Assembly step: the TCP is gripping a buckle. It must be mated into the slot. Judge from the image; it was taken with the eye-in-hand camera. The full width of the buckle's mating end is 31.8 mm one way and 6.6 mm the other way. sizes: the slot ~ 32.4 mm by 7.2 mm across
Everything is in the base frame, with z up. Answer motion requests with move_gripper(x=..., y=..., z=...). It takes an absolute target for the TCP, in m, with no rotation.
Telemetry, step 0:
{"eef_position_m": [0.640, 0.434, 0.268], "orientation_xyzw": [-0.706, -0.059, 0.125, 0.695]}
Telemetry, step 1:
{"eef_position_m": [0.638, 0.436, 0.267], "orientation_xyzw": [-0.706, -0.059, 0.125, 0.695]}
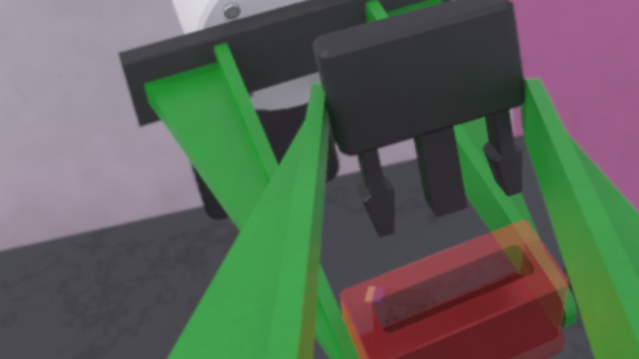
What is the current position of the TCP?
[0.638, 0.436, 0.267]
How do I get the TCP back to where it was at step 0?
move_gripper(x=0.640, y=0.434, z=0.268)
